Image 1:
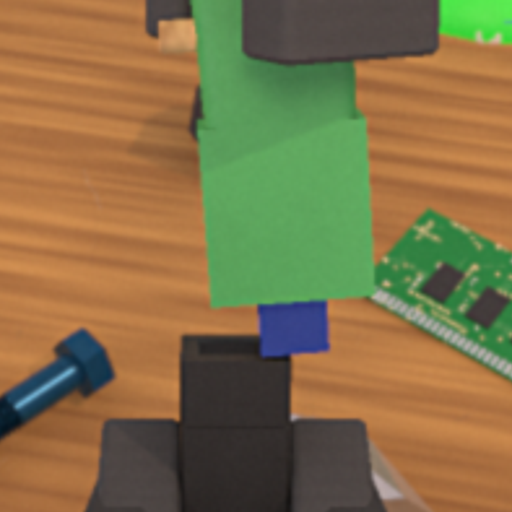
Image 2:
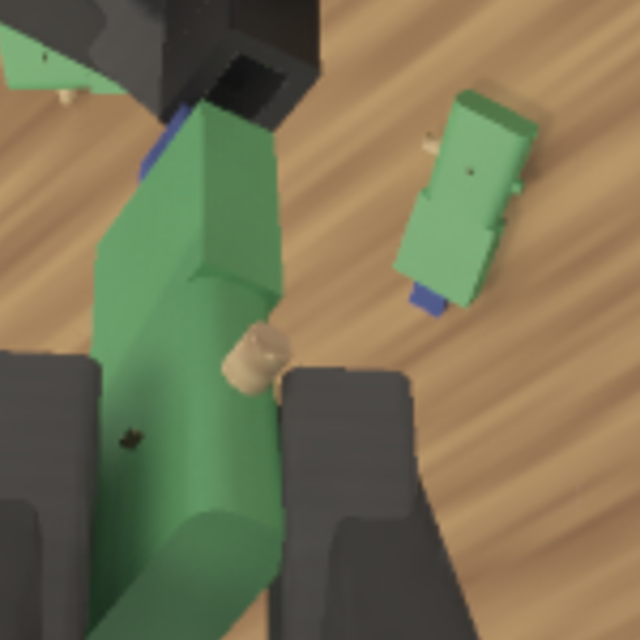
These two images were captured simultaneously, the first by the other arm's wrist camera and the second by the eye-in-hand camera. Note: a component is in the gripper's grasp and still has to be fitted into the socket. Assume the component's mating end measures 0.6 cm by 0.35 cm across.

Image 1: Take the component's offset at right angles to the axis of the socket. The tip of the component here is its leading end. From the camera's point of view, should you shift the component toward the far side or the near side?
The far side
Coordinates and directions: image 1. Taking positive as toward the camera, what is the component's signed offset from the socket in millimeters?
+1.0 mm
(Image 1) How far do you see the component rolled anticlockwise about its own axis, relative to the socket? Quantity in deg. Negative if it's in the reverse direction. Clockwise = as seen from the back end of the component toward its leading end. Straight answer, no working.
1
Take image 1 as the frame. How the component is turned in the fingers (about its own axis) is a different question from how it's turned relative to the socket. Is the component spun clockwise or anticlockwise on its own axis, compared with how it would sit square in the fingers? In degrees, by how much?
28 degrees clockwise
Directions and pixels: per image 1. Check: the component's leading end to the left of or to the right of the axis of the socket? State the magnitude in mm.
5.3 mm right
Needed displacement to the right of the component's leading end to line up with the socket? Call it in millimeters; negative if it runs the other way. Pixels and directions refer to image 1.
-5.3
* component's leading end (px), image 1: (294, 348)
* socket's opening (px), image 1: (235, 347)
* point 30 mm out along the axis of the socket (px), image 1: (236, 12)
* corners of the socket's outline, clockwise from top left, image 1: (200, 340), (269, 340), (271, 354), (199, 354)
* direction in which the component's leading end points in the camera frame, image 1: [0.07, 0.98, 0.18]
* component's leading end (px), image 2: (183, 142)
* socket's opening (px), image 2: (239, 97)
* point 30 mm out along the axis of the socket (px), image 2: (233, 446)
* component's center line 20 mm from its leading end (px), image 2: (184, 348)
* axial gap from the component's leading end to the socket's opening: 0.4 mm
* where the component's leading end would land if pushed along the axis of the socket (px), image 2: (183, 139)
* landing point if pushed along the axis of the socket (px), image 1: (294, 351)
